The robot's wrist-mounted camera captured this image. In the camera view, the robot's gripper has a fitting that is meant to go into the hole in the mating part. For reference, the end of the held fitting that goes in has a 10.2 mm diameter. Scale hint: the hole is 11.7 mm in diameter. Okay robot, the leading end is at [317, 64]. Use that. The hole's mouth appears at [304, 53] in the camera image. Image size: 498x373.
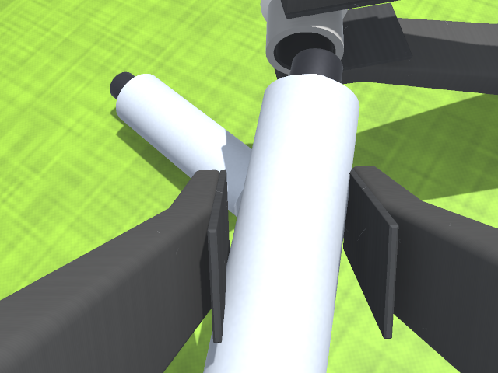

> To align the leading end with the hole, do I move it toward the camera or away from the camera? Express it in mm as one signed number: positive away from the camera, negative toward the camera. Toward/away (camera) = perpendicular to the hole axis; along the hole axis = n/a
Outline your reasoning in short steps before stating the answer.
Leading end at [317, 64], hole at [304, 53]
Gap along the axis ≈ 3.6 mm
Pushed straight in, it lands at [317, 50]
Its miss has a component of 2.3 px toward the camera
Scale that way ≈ 3.16 px/mm
Offset = 2.3 / 3.16 = 0.7 mm
Final answer: +0.7
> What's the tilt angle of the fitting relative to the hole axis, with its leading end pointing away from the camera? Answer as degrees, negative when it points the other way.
+1
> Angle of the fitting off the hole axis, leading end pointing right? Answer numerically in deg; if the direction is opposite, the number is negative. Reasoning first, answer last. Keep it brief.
Leading end at [317, 64]
50 mm back along its center line: [274, 312]
If it were straight, that would be at [321, 318]
The difference has a component of 46.3 px left
At about 6.24 px/mm, that's 46.3 / 6.24 = 7.4 mm
Its rear end leans asin(7.4 / 50) = 9° that way, so its leading end points right
Final answer: +9
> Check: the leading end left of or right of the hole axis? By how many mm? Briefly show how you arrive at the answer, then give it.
Leading end at [317, 64], hole at [304, 53]
Gap along the axis ≈ 3.6 mm
Pushed straight in, it lands at [317, 50]
Its miss has a component of 13.0 px right
Scale that way ≈ 4.94 px/mm
Offset = 13.0 / 4.94 = 2.6 mm
Final answer: Right, 2.6 mm
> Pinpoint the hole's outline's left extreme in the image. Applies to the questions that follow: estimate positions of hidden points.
[276, 54]
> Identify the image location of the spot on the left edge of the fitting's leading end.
[293, 62]
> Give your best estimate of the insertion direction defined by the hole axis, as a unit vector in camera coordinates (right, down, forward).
[0.04, -0.91, 0.40]
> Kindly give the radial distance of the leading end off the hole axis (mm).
2.7 mm
